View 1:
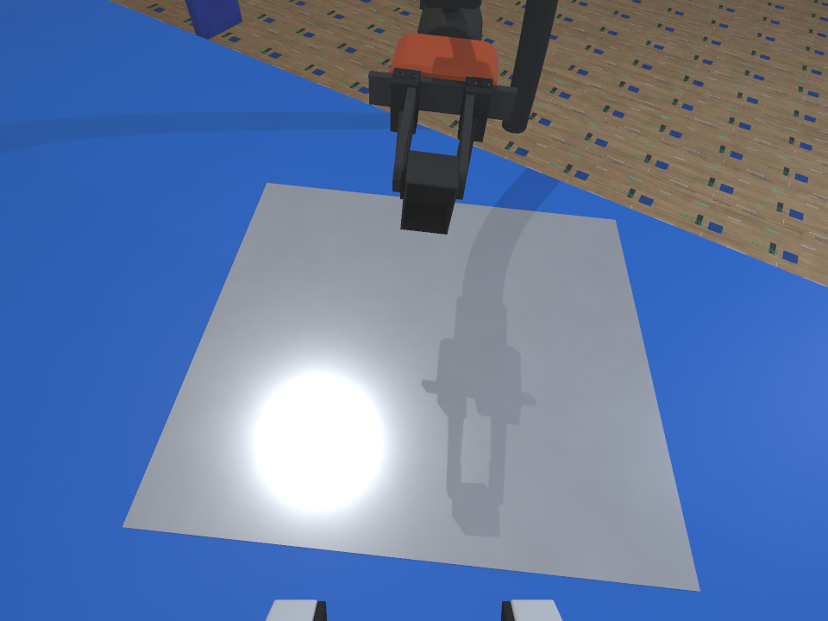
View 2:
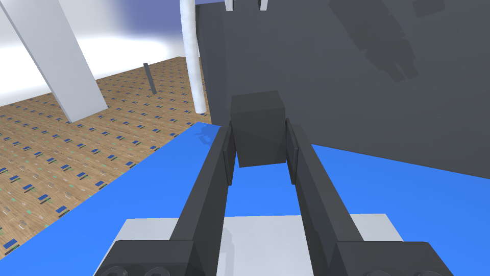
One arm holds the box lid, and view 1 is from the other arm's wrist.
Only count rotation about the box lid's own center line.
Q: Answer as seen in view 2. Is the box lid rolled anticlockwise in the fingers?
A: Yes
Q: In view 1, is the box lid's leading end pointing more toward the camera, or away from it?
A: Toward
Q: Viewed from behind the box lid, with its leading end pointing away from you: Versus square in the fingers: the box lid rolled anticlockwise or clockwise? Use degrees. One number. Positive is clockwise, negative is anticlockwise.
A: -3
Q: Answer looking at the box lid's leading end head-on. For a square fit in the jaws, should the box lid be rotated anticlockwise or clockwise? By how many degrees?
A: Anticlockwise, 3°
